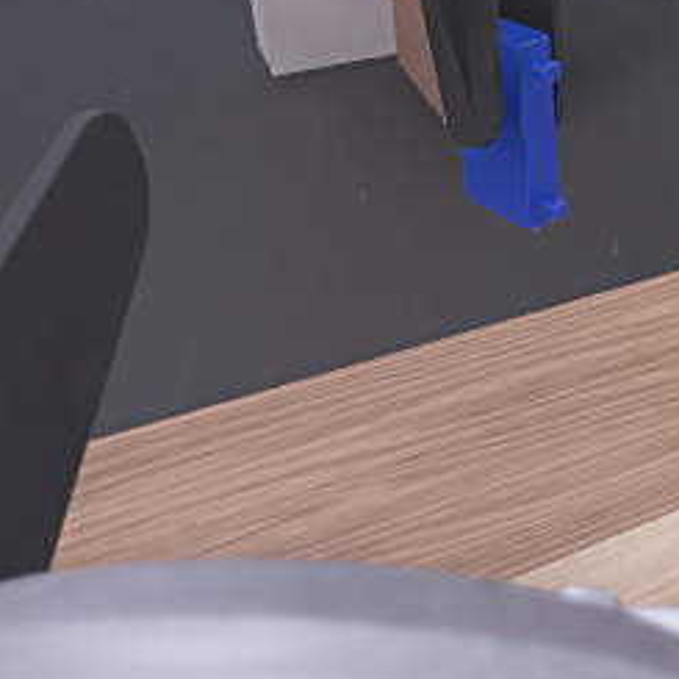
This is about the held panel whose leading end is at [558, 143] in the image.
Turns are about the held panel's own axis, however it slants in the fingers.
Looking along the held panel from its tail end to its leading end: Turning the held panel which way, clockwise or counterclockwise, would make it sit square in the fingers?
counterclockwise
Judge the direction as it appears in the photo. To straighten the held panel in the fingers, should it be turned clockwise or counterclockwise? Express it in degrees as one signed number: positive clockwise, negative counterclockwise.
17.2
